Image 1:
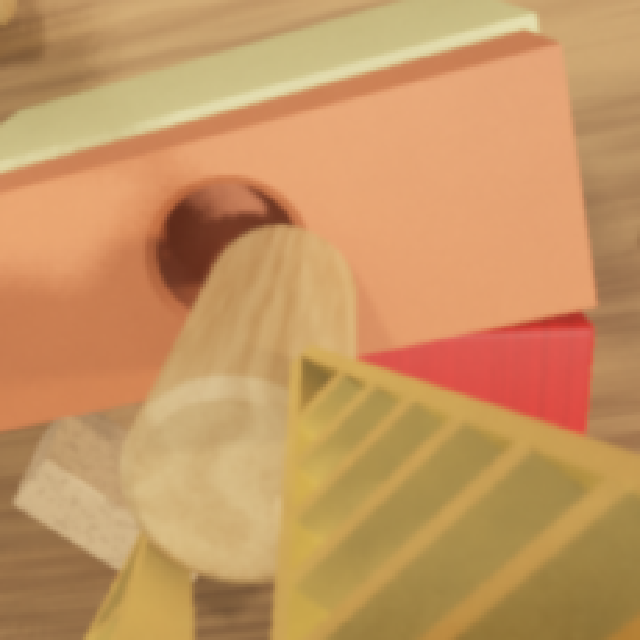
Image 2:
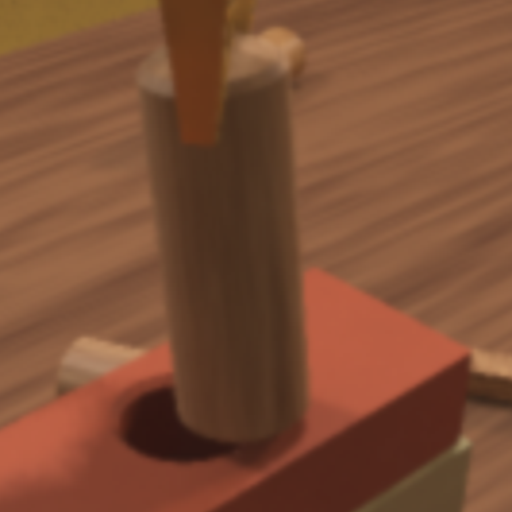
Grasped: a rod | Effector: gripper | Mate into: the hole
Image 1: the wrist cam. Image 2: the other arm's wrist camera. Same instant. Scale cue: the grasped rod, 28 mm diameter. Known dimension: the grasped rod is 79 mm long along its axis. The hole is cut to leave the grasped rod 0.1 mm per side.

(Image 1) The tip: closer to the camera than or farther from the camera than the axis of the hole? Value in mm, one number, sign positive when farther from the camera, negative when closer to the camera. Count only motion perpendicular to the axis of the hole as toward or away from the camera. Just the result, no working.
6.2

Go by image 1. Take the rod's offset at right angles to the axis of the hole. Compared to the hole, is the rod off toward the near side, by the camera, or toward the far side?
Toward the far side, 6.2 mm.

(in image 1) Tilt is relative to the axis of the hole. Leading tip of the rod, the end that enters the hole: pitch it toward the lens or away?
Toward the lens

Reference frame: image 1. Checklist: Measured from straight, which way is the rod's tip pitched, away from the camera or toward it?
The tip is pitched 3° away from the camera.

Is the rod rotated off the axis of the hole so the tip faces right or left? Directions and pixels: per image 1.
Right
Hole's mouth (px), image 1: (227, 257)
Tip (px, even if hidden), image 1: (282, 294)
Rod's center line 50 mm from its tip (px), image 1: (256, 396)
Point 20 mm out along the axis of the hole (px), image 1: (222, 293)
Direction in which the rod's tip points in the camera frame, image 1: [0.21, -0.33, 0.92]
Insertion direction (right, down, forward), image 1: [0.13, -0.39, 0.91]
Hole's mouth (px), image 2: (185, 415)
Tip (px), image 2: (244, 408)
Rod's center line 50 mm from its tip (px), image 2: (224, 195)
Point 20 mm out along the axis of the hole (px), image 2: (184, 335)
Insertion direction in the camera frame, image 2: [-0.05, 0.74, 0.67]
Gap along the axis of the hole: 2.3 mm
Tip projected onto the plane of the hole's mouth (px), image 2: (244, 417)
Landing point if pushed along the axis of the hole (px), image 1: (282, 290)
